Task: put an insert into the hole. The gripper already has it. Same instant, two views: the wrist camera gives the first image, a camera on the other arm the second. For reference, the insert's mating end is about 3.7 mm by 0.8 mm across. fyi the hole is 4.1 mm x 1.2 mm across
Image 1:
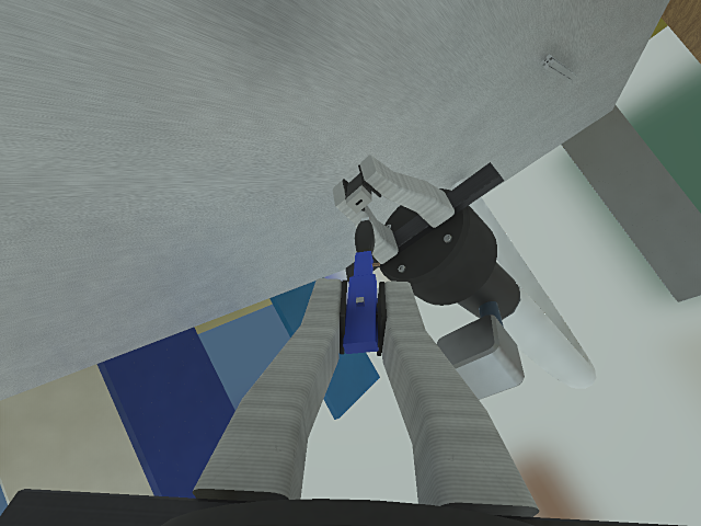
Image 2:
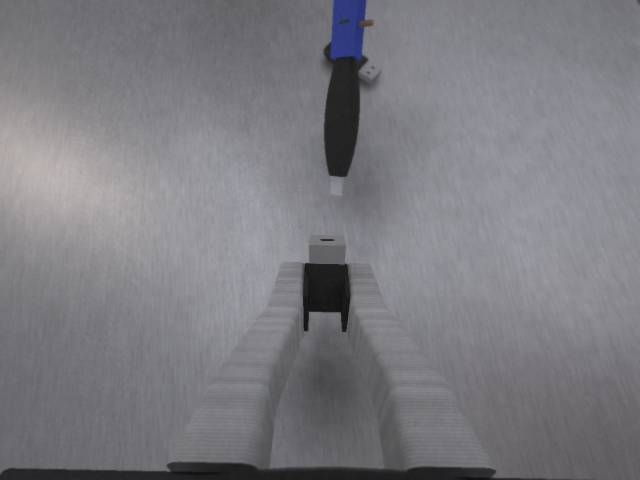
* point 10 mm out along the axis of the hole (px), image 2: [328, 208]
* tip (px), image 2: [336, 194]
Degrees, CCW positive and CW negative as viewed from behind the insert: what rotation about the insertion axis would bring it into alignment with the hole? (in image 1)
32°
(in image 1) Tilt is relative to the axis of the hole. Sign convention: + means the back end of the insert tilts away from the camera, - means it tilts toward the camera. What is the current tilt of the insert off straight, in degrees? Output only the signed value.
-4
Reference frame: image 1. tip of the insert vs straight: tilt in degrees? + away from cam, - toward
+4°
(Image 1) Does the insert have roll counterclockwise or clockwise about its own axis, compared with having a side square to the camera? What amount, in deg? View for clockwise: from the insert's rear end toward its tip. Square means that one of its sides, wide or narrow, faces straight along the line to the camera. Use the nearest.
Hard to tell from this view: probably between 11° clockwise and 29° counterclockwise. A closer look or another angle would help.
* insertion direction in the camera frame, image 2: [-0.02, 0.92, 0.39]
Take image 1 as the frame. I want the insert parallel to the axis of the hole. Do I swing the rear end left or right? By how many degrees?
1° right
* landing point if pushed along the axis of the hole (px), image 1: [365, 203]
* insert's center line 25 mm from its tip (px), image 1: [364, 246]
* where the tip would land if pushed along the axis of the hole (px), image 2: [334, 243]
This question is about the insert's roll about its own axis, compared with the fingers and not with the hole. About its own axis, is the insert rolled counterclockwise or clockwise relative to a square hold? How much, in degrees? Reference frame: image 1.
13° counterclockwise
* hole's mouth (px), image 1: [358, 202]
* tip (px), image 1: [365, 218]
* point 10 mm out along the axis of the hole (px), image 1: [358, 212]
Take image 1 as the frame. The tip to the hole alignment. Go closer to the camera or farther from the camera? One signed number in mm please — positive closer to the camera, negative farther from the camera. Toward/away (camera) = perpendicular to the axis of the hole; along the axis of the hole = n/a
0.5
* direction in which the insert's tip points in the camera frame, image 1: [0.07, -0.57, 0.82]
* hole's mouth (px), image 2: [327, 239]
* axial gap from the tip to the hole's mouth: 14.6 mm
